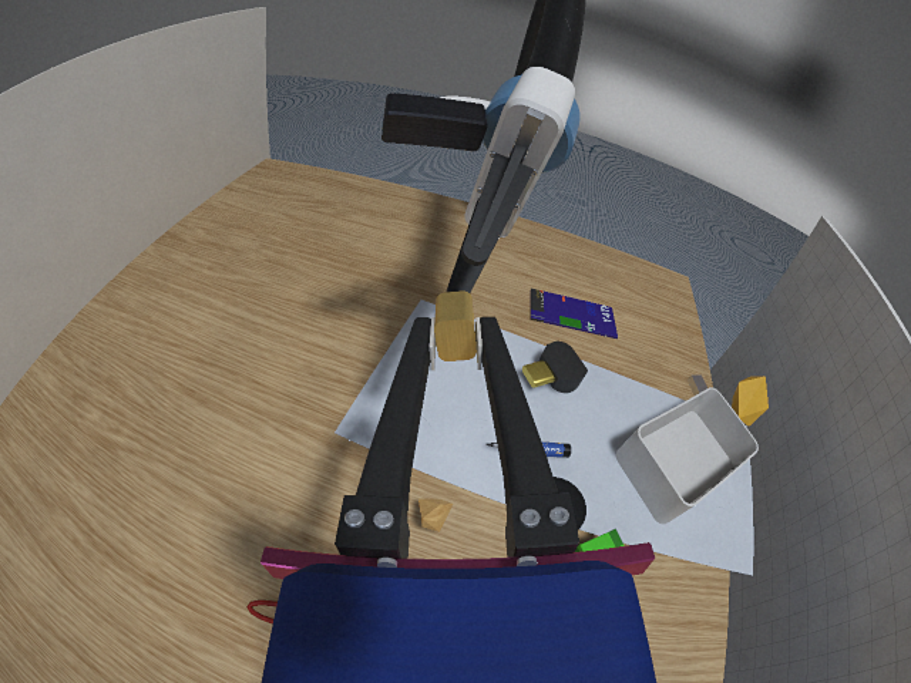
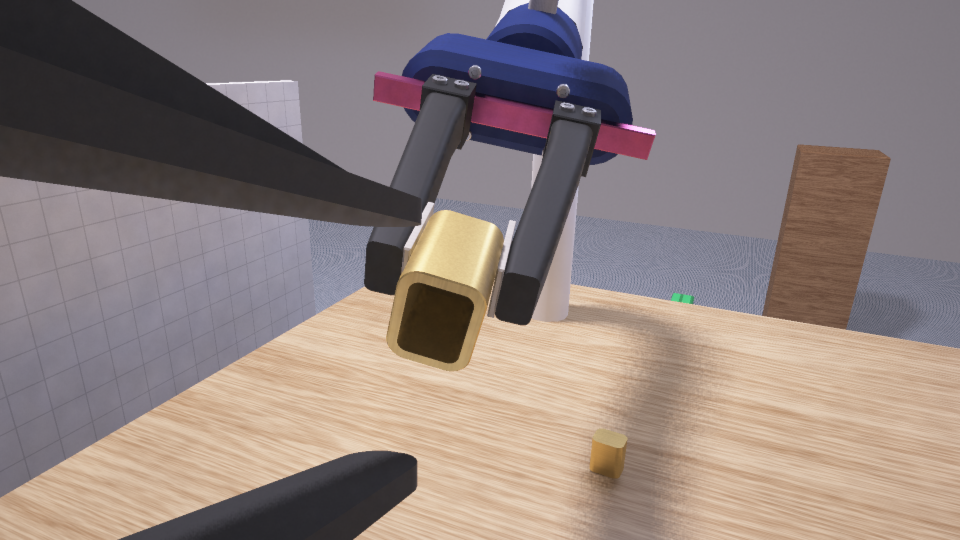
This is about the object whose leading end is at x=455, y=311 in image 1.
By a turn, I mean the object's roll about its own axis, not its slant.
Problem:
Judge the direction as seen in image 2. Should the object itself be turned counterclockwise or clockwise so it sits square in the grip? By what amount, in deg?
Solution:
5° counterclockwise
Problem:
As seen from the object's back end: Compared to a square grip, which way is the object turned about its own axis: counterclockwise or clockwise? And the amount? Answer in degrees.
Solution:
5° counterclockwise
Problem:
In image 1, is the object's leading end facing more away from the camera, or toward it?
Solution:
Away
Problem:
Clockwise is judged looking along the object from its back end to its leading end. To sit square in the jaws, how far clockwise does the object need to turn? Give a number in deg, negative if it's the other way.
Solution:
5
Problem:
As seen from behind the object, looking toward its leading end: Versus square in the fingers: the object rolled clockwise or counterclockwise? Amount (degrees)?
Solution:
5° counterclockwise
